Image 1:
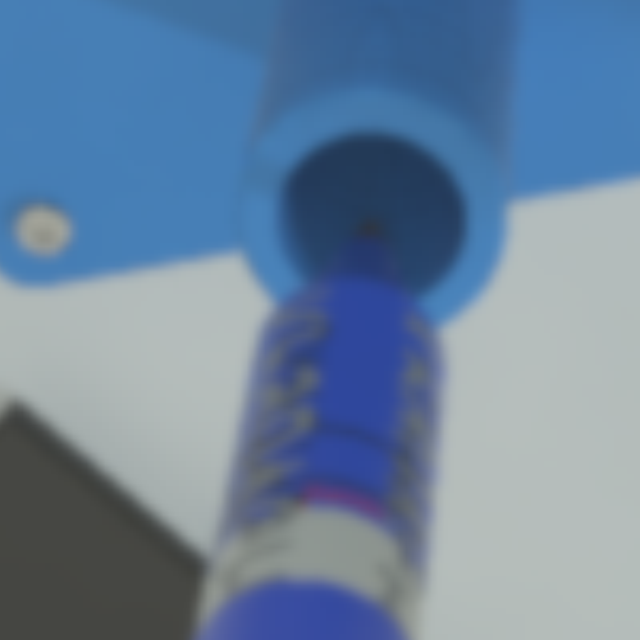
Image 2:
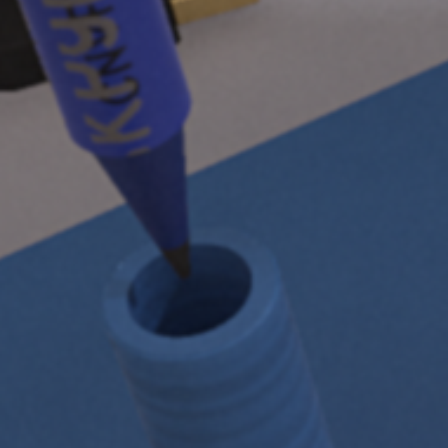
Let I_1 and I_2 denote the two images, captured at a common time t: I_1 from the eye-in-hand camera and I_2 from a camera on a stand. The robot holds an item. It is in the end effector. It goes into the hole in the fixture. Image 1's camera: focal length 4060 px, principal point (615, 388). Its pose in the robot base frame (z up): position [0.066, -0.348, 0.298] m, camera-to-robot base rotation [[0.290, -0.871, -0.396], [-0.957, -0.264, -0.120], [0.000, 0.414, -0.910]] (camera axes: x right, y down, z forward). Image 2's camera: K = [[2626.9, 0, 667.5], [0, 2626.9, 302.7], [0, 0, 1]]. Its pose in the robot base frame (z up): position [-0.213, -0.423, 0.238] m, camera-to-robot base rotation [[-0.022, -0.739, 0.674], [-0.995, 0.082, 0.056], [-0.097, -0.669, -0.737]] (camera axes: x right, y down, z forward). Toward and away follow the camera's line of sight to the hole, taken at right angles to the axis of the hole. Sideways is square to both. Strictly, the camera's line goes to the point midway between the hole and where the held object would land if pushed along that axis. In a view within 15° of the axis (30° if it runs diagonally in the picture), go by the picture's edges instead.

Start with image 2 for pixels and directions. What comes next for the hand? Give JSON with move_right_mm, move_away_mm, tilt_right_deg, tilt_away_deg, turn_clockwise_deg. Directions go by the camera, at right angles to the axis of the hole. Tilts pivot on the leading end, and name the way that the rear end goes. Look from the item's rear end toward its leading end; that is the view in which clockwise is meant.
{"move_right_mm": 0.0, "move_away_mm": -0.3, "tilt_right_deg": 0, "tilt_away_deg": 0, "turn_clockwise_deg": 0}
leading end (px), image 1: (369, 228)
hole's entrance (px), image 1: (371, 221)
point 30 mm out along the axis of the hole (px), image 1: (343, 412)
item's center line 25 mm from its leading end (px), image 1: (346, 385)
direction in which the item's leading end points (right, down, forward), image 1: [0.00, -0.41, 0.91]
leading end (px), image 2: (184, 275)
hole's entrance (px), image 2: (189, 290)
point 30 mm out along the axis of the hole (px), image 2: (113, 68)
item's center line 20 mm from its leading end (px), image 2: (135, 129)
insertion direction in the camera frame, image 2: [0.10, 0.67, 0.74]
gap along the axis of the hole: 1.9 mm
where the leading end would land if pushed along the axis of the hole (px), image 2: (189, 288)
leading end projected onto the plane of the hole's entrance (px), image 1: (371, 217)
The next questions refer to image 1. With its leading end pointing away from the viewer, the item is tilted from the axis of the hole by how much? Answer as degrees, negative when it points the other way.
0
